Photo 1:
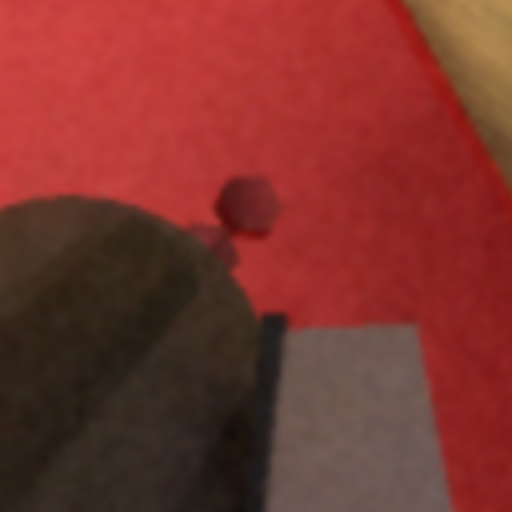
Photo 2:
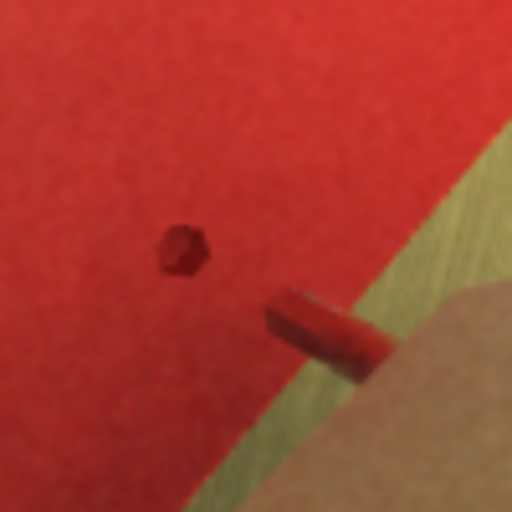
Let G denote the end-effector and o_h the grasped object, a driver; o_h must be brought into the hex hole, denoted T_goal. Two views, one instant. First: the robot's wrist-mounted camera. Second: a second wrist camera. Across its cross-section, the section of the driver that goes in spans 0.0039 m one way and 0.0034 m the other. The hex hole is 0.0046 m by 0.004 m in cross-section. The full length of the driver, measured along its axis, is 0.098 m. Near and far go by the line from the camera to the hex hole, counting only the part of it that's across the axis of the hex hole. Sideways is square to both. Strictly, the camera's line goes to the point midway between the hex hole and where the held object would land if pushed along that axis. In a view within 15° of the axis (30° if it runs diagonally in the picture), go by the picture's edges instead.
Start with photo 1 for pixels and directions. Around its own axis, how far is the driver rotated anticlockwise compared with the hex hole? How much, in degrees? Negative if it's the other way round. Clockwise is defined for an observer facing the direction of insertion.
-8

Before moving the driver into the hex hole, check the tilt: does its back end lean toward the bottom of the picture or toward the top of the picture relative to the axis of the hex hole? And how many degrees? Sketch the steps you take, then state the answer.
Leading end at (205, 255)
50 mm back along its center line: (20, 458)
If it were straight, that would be at (20, 458)
The difference has a component of 0.0 px toward the bottom of the picture
At about 28.4 px/mm, that's 0.0 / 28.4 = 0.0 mm
Its back end leans asin(0.0 / 50) = 0° that way
Answer: 0°

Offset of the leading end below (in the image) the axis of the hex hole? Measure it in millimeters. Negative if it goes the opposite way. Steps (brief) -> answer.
Leading end at (205, 255), hex hole at (247, 207)
Gap along the axis ≈ 21.5 mm
Pushed straight in, it lands at (250, 206)
Its miss has a component of 1.5 px toward the top of the picture
Scale that way ≈ 15.96 px/mm
Offset = 1.5 / 15.96 = 0.1 mm
Answer: -0.1
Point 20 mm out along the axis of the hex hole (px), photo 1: (206, 252)
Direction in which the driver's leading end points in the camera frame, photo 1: [0.05, -0.01, 1.00]
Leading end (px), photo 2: (287, 311)
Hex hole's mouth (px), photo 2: (182, 251)
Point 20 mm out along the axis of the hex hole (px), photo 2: (277, 305)
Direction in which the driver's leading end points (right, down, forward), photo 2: [-0.55, -0.21, 0.81]
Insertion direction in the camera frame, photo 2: [-0.55, -0.21, 0.81]
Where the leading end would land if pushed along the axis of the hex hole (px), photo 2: (184, 252)
